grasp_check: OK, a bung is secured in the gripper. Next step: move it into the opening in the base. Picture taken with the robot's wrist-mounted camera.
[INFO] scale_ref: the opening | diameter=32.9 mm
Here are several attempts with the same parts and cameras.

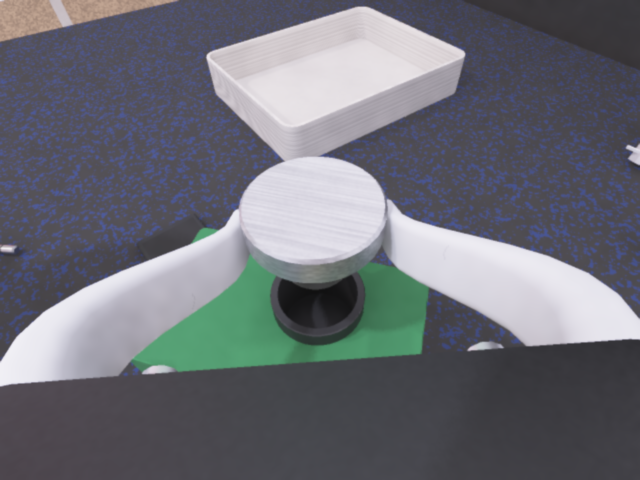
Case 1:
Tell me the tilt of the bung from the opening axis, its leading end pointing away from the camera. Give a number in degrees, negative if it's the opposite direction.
0
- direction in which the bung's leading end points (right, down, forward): [0.02, 0.63, 0.77]

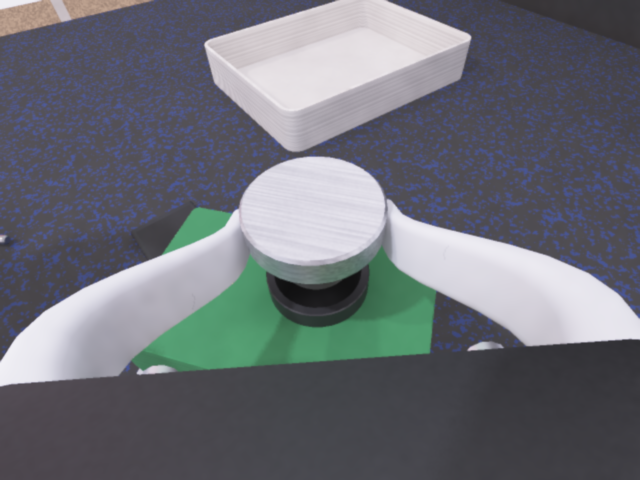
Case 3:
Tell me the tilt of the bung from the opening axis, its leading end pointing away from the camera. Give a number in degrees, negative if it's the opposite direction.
1
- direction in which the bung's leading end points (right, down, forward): [0.03, 0.63, 0.78]

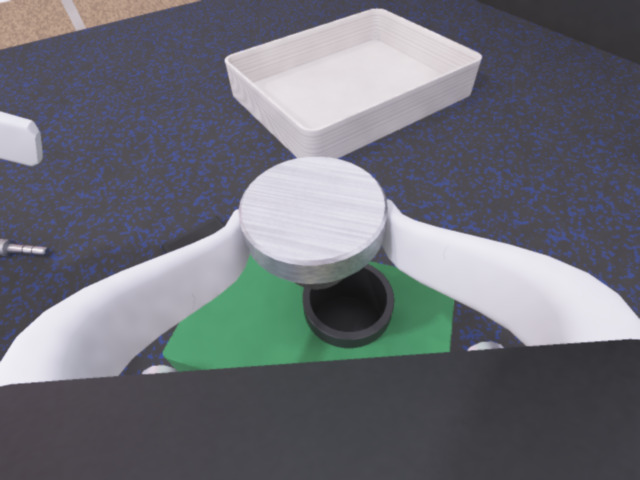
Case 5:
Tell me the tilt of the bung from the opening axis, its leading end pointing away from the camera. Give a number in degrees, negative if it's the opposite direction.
0
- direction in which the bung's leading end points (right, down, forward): [0.04, 0.63, 0.78]

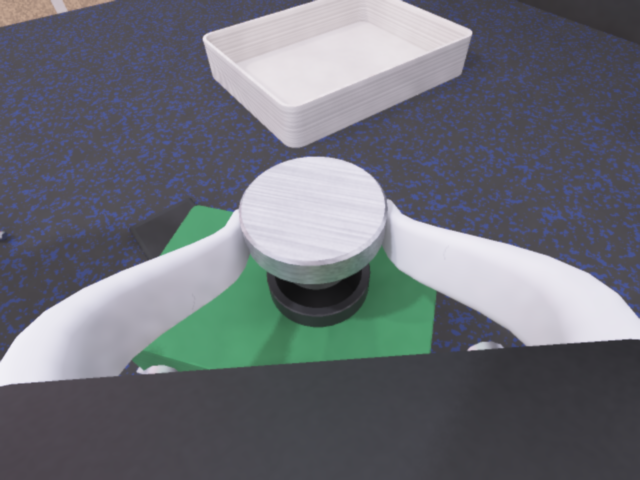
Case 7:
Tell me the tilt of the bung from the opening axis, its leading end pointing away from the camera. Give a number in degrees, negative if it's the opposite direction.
0
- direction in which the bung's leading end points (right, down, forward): [0.03, 0.63, 0.78]

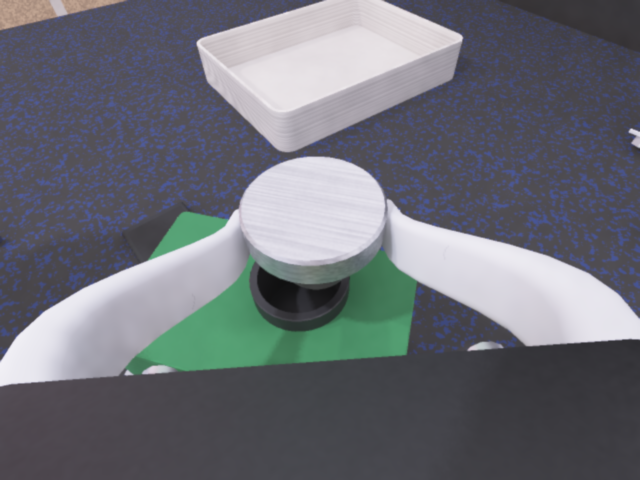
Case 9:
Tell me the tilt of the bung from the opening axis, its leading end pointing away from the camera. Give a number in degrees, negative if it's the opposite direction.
0
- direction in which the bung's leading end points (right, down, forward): [0.03, 0.63, 0.78]

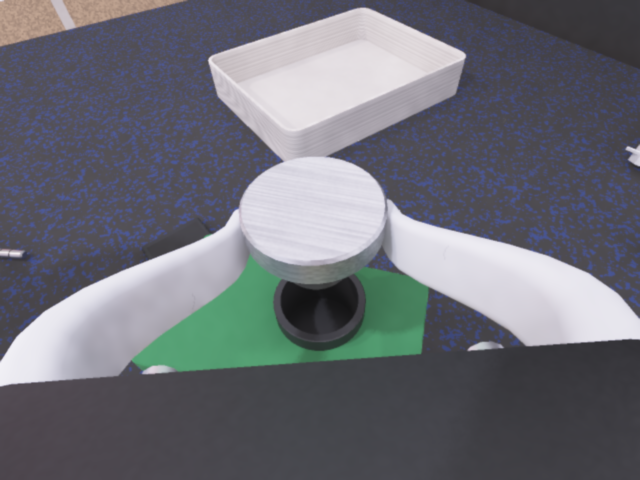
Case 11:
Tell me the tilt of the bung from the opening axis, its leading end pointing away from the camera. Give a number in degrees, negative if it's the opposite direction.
0
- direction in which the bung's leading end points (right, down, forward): [0.03, 0.63, 0.78]
